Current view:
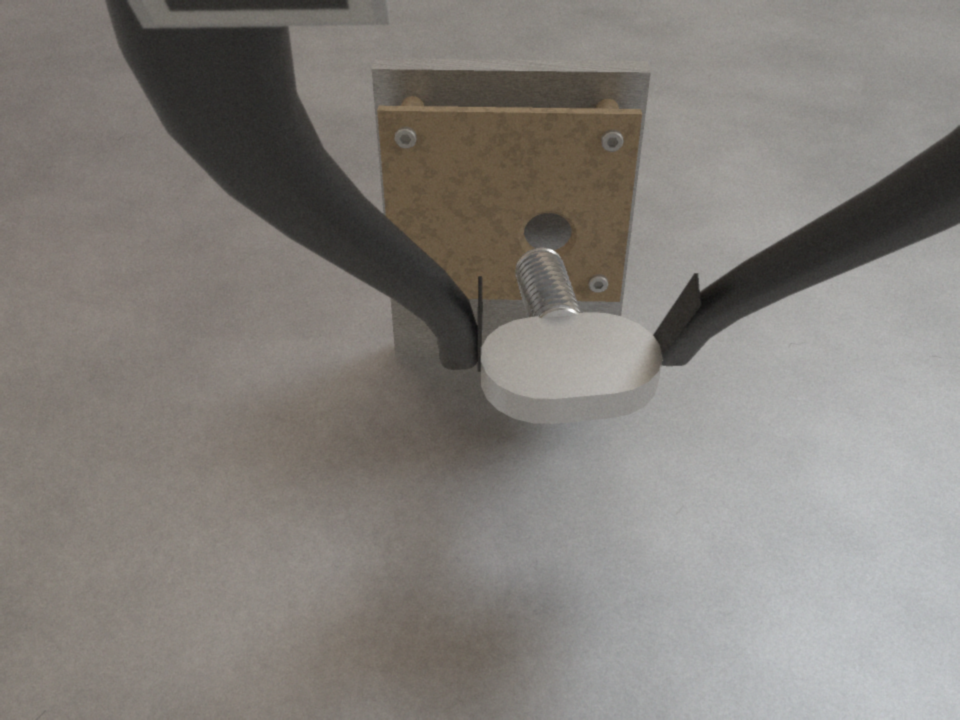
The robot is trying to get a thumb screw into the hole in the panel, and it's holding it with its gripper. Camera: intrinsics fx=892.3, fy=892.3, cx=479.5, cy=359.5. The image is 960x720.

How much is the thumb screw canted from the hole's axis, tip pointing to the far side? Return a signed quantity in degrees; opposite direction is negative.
-1
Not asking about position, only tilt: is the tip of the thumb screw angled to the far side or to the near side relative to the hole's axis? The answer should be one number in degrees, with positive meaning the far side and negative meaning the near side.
-1
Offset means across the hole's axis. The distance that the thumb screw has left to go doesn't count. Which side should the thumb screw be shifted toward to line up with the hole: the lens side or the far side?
the far side
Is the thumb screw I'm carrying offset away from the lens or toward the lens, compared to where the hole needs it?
It's offset toward the lens.
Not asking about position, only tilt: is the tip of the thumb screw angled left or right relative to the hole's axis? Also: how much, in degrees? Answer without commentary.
left, 10°
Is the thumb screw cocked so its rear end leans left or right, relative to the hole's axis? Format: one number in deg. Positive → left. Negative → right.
-10
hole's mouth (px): [547, 236]
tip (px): [538, 267]
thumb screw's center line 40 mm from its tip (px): [581, 401]
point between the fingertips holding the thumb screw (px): [564, 357]
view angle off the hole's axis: 32°
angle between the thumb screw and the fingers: 56°
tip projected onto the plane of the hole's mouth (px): [537, 220]
